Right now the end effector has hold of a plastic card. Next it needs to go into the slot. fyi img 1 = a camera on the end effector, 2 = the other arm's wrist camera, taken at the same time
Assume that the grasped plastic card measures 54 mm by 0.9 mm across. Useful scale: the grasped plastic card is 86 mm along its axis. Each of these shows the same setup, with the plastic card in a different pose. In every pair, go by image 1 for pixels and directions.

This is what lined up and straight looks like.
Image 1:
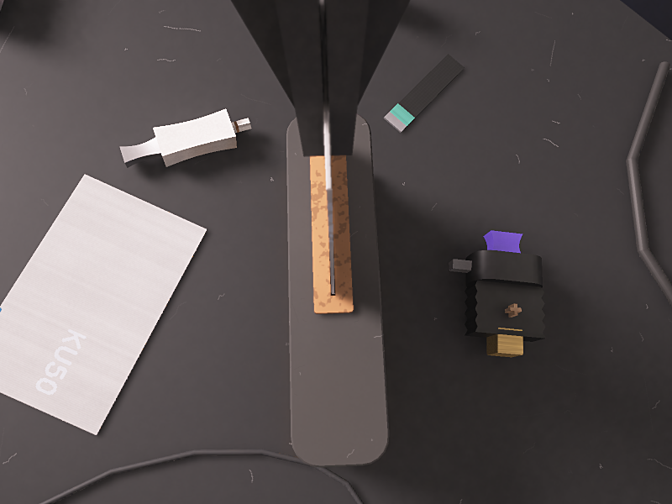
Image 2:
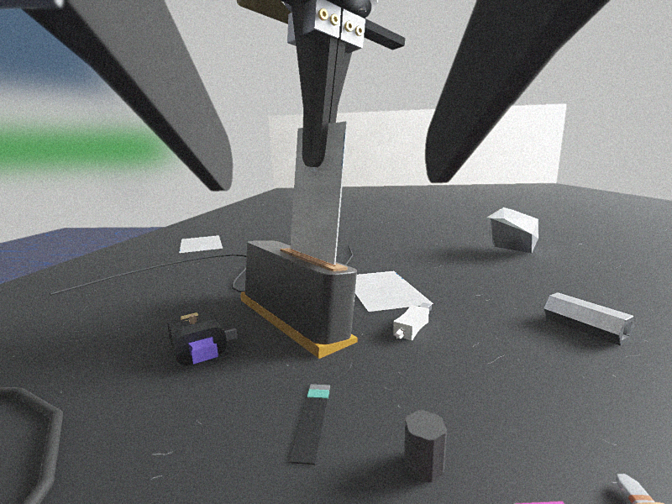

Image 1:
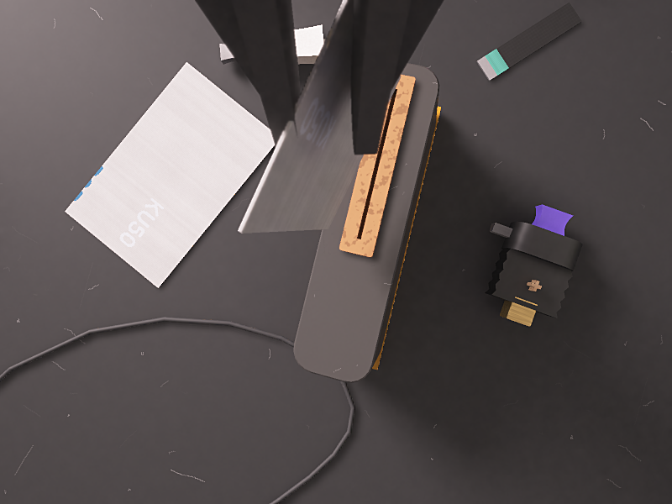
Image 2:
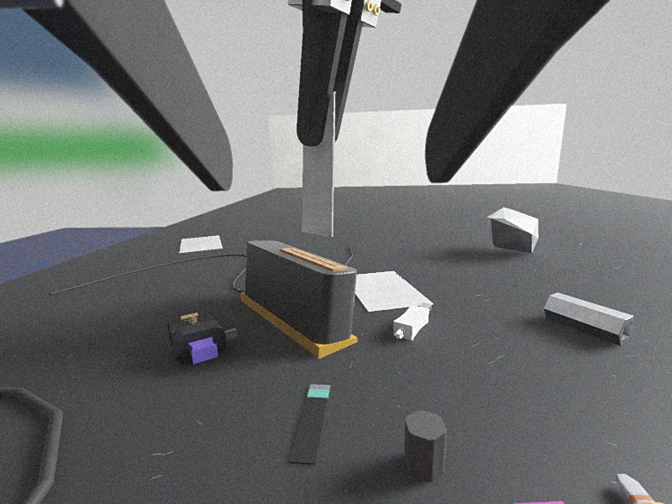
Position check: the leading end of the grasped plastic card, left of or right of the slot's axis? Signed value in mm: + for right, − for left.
-3
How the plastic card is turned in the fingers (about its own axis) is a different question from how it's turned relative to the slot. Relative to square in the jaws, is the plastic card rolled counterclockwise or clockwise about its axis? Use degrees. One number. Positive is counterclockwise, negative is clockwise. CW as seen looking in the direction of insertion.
-28
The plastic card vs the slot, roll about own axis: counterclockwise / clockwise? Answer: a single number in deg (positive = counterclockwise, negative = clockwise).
-13
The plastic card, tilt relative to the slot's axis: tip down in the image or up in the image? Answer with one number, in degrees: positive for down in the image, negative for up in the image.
-6
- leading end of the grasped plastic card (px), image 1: (362, 153)
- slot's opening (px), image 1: (377, 163)
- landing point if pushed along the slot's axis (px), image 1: (367, 163)
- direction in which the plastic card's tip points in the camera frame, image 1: [0.17, -0.05, 0.98]

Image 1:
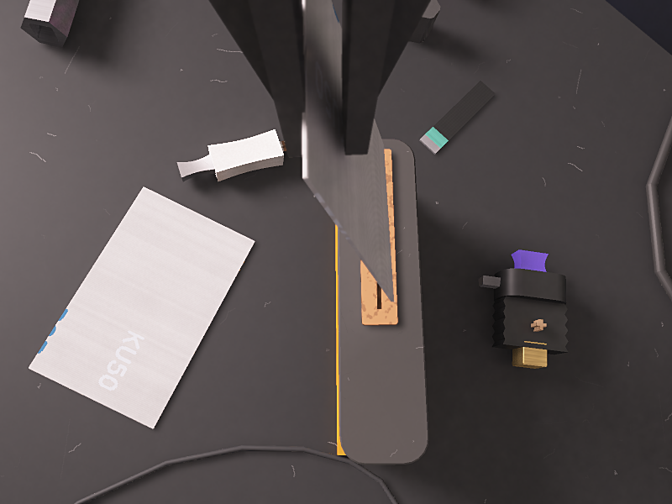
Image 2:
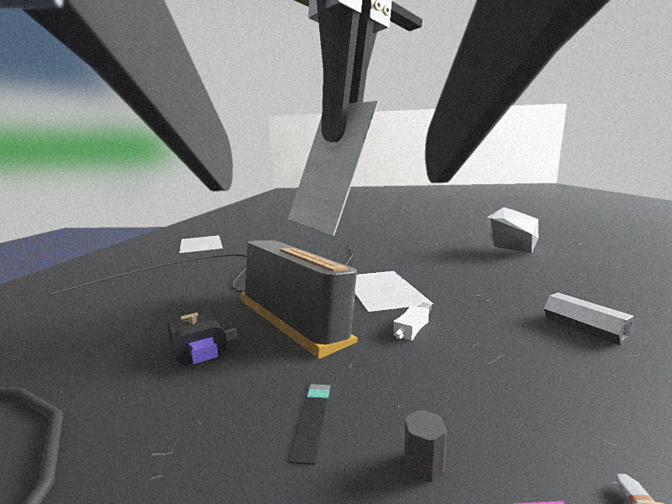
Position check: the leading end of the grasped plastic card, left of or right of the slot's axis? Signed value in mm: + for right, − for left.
2
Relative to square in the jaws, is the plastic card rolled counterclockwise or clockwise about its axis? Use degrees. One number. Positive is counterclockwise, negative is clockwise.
-1
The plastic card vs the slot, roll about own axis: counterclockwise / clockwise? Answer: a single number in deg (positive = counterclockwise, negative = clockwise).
2
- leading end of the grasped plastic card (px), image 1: (387, 219)
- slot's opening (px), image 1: (377, 232)
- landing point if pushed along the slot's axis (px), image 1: (382, 238)
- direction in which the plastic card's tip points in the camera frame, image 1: [0.26, 0.32, 0.91]

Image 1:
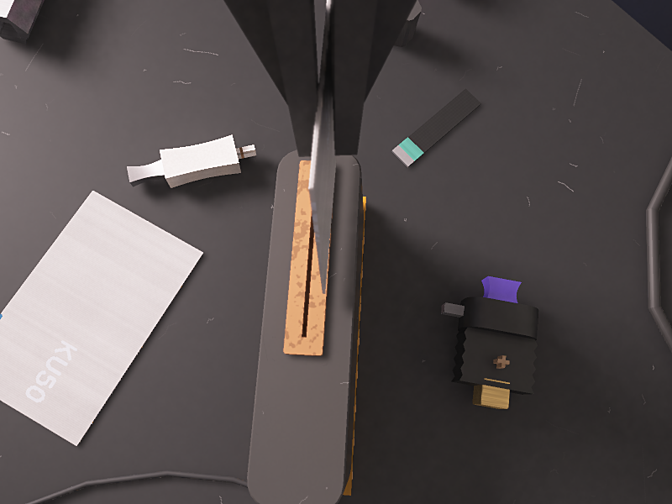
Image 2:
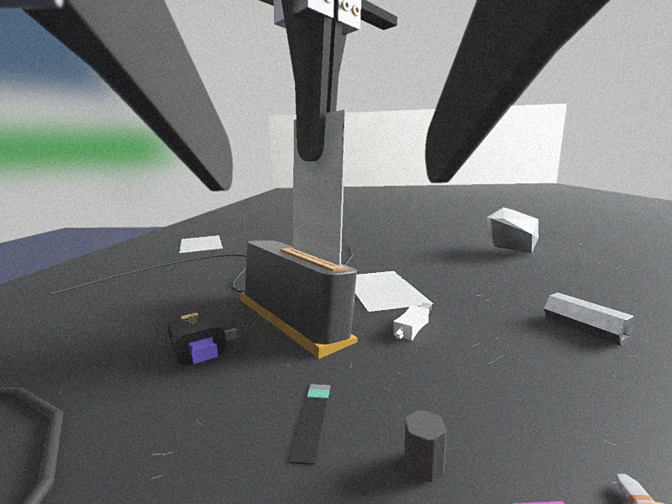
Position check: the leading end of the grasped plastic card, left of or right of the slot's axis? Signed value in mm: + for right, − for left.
10
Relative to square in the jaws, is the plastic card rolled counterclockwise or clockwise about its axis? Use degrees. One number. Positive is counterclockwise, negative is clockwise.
-7
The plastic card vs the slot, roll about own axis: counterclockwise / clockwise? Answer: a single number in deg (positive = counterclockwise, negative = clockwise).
-1
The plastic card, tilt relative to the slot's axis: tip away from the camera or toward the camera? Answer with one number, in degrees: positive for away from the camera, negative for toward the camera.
1
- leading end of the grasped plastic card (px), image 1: (330, 212)
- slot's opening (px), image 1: (310, 253)
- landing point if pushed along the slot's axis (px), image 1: (331, 215)
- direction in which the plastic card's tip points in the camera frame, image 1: [0.00, 0.27, 0.96]
